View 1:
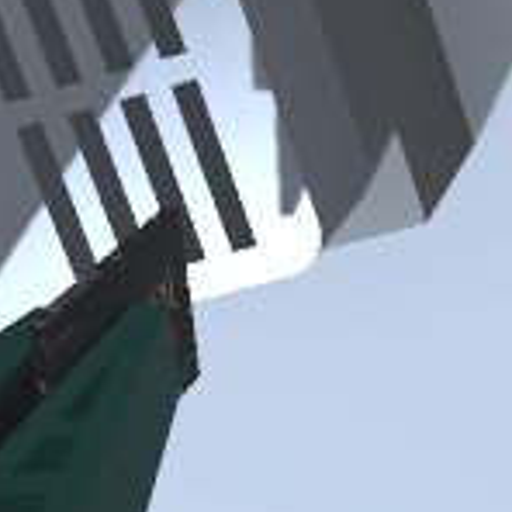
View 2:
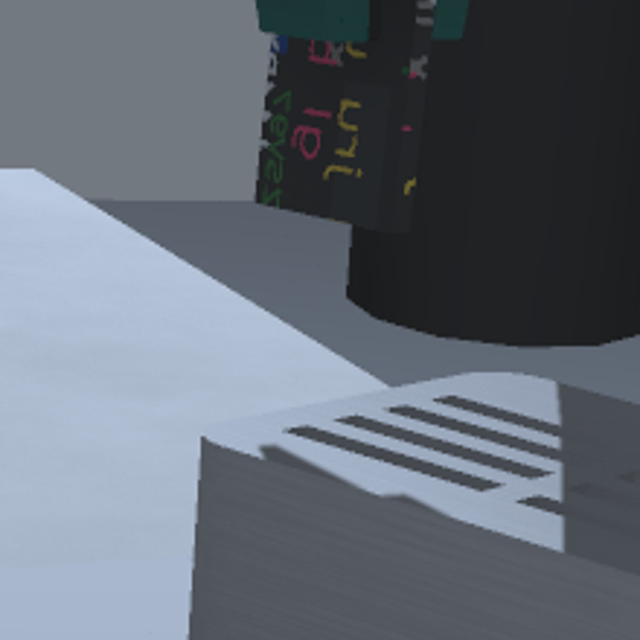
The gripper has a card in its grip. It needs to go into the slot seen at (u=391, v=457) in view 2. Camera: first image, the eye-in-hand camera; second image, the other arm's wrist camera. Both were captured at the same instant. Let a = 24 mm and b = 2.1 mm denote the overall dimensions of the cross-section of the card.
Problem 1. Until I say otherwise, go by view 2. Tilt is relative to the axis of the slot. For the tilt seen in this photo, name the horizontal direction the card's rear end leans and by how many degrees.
Right, 2°
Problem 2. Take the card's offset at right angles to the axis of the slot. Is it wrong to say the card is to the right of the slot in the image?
Yes
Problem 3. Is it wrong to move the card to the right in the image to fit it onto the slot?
No
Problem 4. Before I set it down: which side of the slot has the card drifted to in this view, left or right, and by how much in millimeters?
Left, 8.1 millimeters
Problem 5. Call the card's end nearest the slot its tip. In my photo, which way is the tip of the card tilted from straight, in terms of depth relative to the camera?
Toward the camera
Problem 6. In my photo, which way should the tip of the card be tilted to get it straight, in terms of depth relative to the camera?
Away from the camera
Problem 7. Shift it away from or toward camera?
Toward
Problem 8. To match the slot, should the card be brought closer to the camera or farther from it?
Closer
